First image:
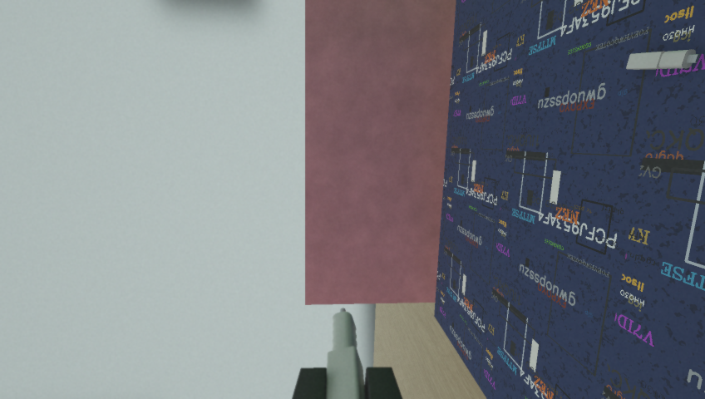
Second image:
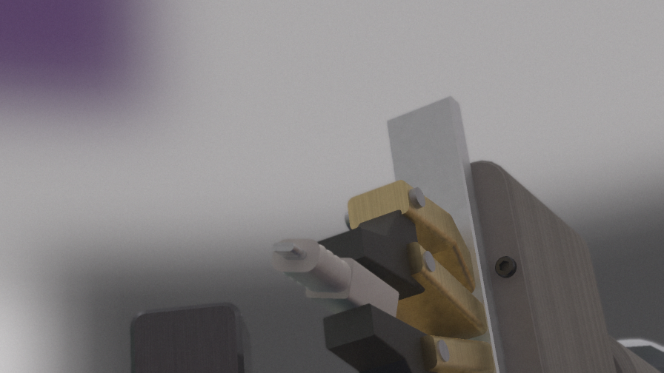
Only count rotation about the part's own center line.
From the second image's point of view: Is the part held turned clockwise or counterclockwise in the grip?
Clockwise
